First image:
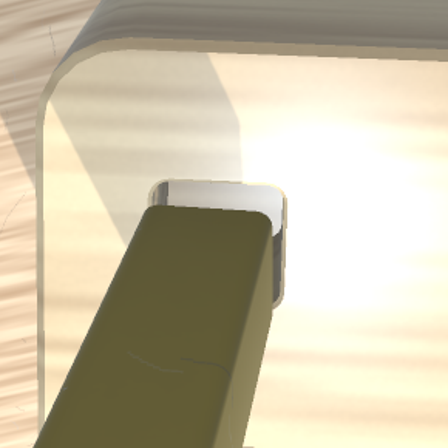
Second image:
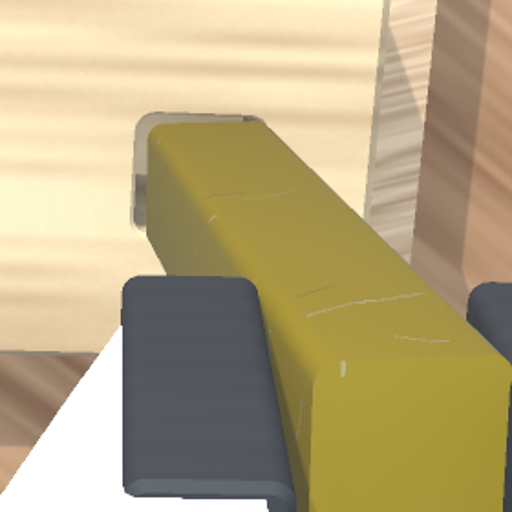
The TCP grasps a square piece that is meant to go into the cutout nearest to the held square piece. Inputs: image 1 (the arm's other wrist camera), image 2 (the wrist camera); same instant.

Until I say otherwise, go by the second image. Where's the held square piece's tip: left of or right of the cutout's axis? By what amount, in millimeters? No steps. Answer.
Right, 0.8 mm
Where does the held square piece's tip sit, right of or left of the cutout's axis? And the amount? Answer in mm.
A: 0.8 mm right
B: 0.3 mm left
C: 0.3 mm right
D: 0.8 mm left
A
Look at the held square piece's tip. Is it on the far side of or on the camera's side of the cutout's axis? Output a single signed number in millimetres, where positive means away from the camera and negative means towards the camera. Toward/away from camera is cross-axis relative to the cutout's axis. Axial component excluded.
-0.4
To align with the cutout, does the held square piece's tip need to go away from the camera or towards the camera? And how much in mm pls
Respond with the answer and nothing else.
Away, 0.4 mm
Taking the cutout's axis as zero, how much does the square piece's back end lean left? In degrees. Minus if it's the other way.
-8
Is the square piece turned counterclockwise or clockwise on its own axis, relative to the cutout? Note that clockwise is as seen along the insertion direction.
Counterclockwise
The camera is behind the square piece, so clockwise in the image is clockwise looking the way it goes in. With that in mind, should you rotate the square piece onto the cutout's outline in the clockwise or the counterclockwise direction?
Rotate it in the clockwise direction.
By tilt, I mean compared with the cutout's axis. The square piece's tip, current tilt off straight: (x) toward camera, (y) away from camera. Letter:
y
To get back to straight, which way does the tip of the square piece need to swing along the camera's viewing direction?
Toward the camera
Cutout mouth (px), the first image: (216, 246)
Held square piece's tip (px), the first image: (208, 266)
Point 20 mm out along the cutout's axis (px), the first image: (202, 347)
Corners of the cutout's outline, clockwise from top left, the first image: (152, 181), (284, 187), (279, 309), (150, 303)
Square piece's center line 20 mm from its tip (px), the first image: (164, 393)
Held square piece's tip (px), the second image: (208, 183)
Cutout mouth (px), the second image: (199, 177)
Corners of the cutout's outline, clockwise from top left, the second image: (139, 114), (267, 119), (257, 238), (132, 234)
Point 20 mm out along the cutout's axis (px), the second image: (219, 260)
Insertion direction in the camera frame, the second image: [-0.04, -0.23, 0.97]
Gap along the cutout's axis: 3.3 mm
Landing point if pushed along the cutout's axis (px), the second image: (205, 171)
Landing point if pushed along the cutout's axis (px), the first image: (210, 251)
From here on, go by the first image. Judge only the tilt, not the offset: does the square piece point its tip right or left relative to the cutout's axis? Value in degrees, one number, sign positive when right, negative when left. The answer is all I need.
6
